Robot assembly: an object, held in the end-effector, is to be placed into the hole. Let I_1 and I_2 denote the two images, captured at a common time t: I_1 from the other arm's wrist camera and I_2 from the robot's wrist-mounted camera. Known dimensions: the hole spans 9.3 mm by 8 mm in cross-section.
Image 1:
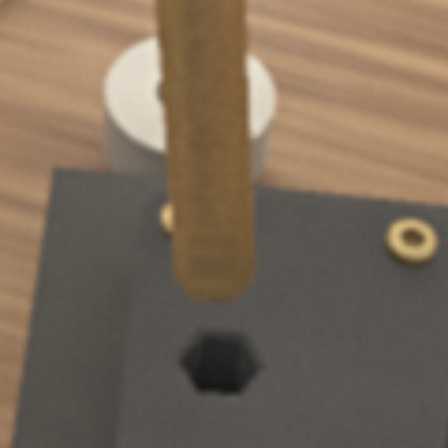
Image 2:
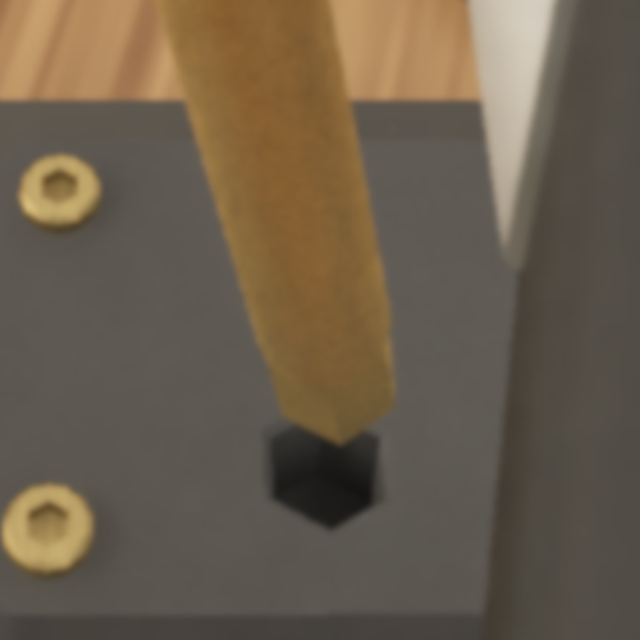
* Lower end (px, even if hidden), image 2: [337, 382]
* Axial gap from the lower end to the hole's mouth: 14 mm
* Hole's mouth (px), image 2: [327, 464]
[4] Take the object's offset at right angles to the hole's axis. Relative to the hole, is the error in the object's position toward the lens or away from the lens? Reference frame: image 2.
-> Toward the lens
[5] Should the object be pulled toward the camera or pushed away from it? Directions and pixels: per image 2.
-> pushed
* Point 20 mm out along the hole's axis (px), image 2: [345, 313]
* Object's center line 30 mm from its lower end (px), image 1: [203, 47]
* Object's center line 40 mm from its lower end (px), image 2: [266, 89]
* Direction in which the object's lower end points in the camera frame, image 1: [0.08, 0.70, 0.71]
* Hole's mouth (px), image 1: [220, 362]
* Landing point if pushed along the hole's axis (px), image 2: [325, 487]
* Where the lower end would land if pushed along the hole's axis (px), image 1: [205, 359]
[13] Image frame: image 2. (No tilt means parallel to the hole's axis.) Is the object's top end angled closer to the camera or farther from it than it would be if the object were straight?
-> It's angled closer to the camera.
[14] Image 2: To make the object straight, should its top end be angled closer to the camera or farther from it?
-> It should be angled farther from the camera.
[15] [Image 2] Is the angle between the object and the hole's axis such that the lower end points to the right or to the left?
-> Right
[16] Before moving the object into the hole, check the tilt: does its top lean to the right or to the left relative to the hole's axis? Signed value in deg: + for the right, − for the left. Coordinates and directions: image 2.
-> -8
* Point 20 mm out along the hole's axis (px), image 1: [235, 249]
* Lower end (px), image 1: [215, 281]
